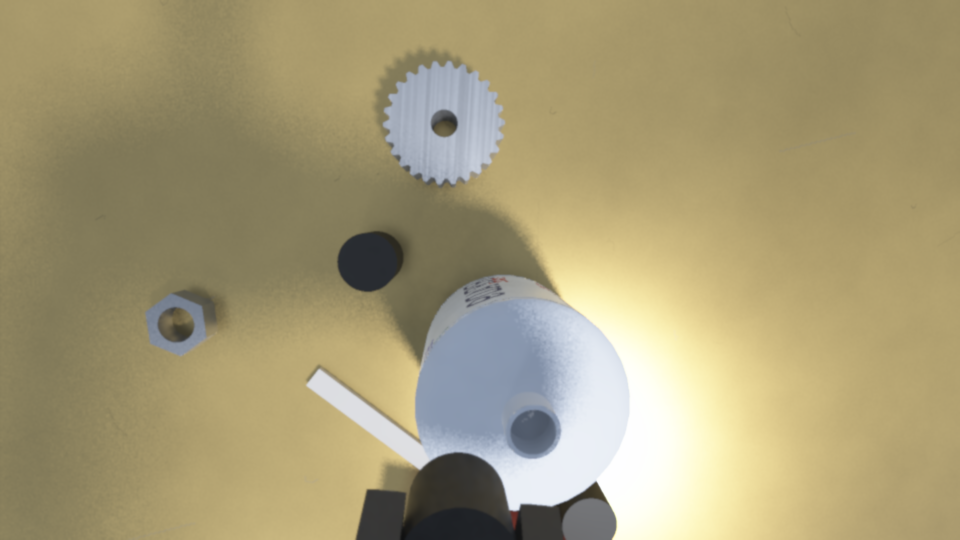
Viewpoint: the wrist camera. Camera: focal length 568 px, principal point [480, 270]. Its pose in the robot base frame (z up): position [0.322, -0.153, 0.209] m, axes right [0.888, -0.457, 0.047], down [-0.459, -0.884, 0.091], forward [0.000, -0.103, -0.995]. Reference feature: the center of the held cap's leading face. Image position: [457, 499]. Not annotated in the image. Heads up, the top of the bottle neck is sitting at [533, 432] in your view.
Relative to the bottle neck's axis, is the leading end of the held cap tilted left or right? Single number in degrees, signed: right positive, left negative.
-1
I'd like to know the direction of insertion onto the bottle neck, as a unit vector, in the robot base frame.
[0.00, 0.00, -1.00]
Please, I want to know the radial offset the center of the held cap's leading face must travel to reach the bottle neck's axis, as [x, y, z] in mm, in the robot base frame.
[18.3, -3.5, 0.0]
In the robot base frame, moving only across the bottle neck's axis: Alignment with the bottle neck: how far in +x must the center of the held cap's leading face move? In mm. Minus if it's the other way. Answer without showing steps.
18.3
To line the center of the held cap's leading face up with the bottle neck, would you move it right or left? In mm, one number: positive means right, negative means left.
18.6
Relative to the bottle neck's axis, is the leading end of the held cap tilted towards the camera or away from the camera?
away
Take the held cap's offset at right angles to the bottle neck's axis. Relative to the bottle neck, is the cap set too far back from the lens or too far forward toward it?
Too far back from the lens, 1.9 mm.
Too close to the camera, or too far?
Too far.
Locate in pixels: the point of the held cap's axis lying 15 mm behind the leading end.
[458, 537]
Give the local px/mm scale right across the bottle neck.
4.3
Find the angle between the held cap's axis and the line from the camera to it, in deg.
23 deg
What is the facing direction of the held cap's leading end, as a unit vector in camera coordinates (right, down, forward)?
[-0.05, -0.02, 1.00]
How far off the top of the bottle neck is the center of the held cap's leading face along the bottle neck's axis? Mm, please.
20.9 mm
